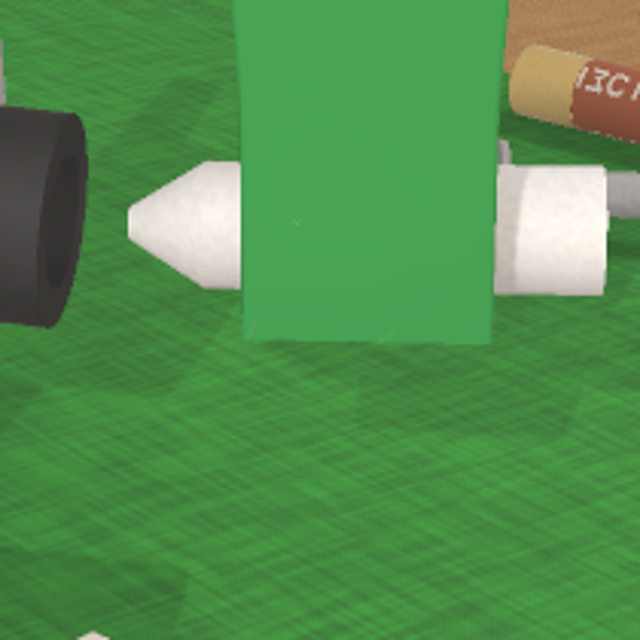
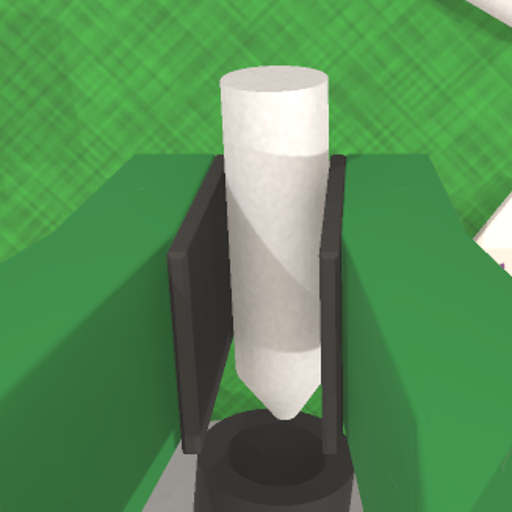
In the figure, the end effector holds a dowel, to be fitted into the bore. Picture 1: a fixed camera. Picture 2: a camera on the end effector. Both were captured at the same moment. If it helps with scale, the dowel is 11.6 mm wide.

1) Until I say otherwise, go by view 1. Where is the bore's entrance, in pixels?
(62, 221)
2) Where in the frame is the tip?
(129, 223)
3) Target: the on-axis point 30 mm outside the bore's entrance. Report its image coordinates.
(388, 260)
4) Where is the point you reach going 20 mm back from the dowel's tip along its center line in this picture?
(350, 226)
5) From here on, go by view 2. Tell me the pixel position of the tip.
(285, 412)
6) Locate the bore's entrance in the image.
(277, 452)
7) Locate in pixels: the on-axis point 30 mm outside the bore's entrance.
(299, 230)
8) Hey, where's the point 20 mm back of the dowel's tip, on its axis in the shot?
(280, 266)
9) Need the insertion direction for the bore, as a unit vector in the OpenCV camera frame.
[-0.11, 0.96, 0.24]
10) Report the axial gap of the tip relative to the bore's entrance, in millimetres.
6.3
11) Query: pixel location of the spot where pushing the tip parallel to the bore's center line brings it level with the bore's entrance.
(281, 456)
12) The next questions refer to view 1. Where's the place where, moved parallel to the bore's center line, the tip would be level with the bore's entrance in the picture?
(61, 214)
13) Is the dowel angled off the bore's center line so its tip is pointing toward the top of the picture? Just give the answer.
no
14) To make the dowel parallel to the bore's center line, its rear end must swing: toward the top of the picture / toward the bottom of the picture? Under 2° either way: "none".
down
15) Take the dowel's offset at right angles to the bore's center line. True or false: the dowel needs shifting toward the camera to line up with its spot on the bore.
False
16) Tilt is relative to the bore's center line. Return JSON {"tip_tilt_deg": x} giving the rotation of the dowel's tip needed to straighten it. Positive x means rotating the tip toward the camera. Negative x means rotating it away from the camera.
{"tip_tilt_deg": -4.7}
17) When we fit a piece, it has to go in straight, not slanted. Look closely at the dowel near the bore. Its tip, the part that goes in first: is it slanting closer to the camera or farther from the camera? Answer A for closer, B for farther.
A
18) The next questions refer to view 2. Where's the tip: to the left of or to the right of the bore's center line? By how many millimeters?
0.5 mm right
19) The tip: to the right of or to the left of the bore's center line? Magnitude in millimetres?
0.5 mm right
